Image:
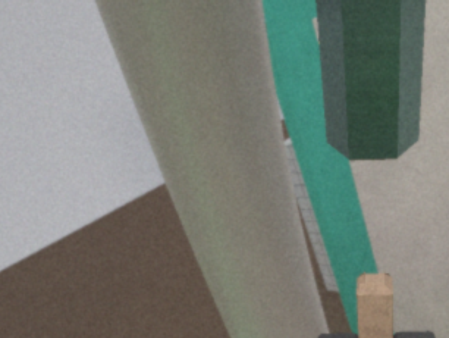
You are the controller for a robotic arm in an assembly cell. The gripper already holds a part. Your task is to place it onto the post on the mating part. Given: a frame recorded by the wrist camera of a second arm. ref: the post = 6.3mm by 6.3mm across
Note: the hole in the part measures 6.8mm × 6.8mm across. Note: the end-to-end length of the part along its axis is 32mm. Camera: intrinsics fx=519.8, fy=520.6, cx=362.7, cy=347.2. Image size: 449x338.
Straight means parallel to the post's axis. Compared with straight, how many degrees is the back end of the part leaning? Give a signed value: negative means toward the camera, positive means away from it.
-9°
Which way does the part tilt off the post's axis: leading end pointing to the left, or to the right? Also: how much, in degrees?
Left, 1°
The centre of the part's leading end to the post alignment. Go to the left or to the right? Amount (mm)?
0 mm
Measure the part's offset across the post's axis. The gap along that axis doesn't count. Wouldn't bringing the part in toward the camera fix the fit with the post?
No
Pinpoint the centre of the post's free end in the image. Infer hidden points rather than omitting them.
x=374, y=278
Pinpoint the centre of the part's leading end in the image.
x=372, y=143
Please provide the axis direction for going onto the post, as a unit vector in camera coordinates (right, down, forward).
[0.03, 0.81, 0.58]
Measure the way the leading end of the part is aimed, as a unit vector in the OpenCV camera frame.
[0.03, 0.71, 0.70]
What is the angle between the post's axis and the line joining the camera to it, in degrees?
62°
